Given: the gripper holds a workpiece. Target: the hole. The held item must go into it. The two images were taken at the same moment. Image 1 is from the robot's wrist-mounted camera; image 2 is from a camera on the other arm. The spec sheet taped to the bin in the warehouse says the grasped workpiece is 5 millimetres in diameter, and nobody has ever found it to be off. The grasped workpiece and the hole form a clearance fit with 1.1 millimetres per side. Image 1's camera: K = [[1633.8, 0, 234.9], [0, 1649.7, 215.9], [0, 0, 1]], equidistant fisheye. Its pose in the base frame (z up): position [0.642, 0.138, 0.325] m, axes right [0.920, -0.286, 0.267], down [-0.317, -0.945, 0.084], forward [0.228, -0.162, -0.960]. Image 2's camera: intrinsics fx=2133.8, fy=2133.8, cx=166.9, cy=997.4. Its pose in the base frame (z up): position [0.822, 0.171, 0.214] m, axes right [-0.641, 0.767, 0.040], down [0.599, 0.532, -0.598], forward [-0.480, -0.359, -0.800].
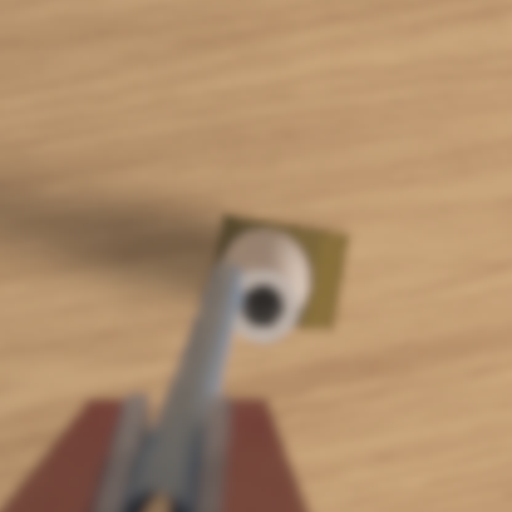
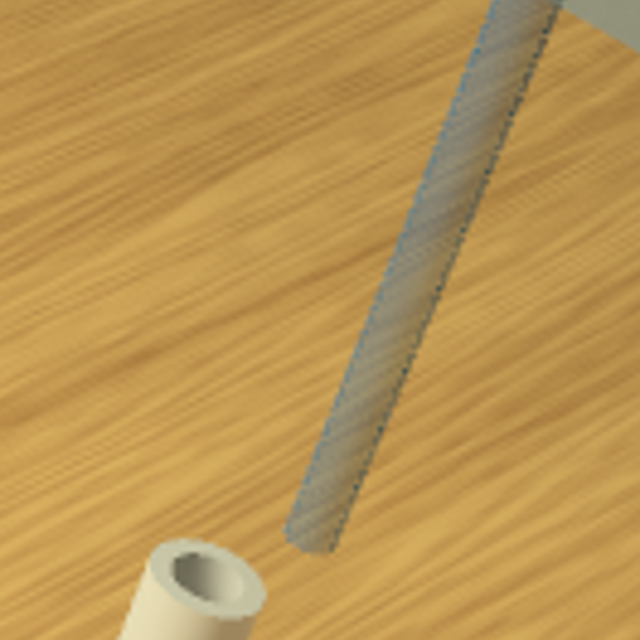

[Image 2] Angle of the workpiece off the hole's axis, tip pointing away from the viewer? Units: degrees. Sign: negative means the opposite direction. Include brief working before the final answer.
Tip at [309, 539]
30 mm back along its center line: [432, 235]
If it were straight, that would be at [439, 243]
The difference has a component of 5.1 px away from the viewer
At about 5.11 px/mm, that's 5.1 / 5.11 = 1.0 mm
Its tail end leans asin(1.0 / 30) = 2° that way, so its tip points toward the viewer
Final answer: -2
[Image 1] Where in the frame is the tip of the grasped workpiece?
[227, 278]
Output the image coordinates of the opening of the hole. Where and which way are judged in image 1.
[262, 306]
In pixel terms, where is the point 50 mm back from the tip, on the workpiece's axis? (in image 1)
[213, 324]
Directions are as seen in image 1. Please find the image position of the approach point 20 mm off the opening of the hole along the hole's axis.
[261, 318]
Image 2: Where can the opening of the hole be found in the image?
[207, 578]
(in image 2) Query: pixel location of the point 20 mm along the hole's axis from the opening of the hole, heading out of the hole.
[281, 395]
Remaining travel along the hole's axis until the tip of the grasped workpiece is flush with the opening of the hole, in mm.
7.7 mm
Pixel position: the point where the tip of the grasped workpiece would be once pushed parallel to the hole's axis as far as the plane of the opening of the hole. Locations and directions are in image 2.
[280, 604]
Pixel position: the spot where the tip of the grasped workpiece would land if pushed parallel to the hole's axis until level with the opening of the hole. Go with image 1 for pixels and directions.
[228, 274]
